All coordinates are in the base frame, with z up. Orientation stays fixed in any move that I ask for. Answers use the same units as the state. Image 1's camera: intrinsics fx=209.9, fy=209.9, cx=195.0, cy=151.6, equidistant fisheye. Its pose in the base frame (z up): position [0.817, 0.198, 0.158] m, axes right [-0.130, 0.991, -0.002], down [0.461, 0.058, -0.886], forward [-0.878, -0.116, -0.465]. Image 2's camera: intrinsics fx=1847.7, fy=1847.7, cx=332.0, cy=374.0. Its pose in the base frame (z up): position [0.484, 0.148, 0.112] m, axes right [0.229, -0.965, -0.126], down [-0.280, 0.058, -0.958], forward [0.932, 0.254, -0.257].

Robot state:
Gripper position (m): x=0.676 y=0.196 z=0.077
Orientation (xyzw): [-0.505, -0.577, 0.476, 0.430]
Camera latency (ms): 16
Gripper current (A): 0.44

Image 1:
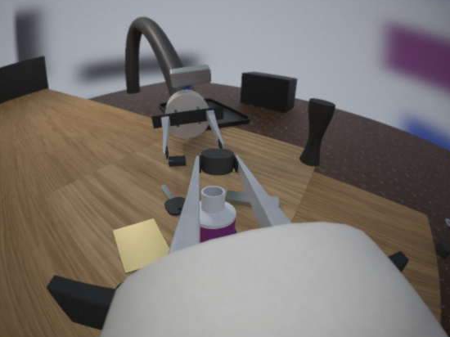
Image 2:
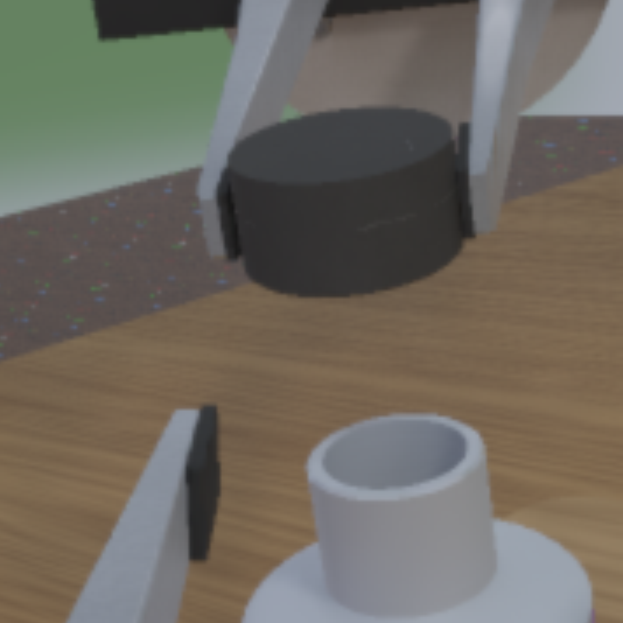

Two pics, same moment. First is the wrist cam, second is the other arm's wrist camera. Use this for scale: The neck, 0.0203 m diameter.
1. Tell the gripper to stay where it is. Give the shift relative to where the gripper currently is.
x=0.000 y=0.000 z=0.000
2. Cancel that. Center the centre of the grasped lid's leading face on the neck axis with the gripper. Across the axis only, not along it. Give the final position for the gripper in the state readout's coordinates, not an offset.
x=0.671 y=0.193 z=0.076
